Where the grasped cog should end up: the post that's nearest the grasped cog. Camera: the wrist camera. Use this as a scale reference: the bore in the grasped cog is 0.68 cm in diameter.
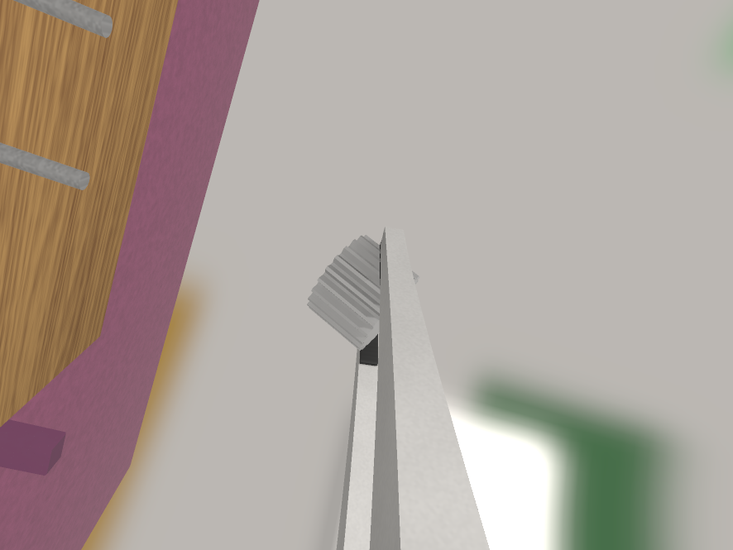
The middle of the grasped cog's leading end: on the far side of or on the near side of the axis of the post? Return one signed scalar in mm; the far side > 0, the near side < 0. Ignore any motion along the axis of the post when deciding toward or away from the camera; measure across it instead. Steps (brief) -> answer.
Leading end at (338,271), post at (84,181)
Gap along the axis ≈ 79.6 mm
Pushed straight on, it lands at (87,187)
Its miss has a component of 4.9 px to the far side
Scale that way ≈ 1.58 px/mm
Offset = 4.9 / 1.58 = 3.1 mm
Final answer: 3.1
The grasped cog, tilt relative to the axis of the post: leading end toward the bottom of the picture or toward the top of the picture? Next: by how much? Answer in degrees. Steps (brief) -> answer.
Leading end at (338,271)
10 mm back along its center line: (361,290)
If it were straight, that would be at (366,281)
The difference has a component of 10.0 px toward the bottom of the picture
At about 2.95 px/mm, that's 10.0 / 2.95 = 3.4 mm
Its tail end leans asin(3.4 / 10) = 20° that way, so its leading end points toward the top of the picture
Final answer: 20° up
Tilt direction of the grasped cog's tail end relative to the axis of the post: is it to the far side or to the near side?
Near side
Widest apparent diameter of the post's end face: 18 px
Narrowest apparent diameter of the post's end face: 9 px
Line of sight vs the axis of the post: 67°
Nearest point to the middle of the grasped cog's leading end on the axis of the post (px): (341,268)
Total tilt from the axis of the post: 30°
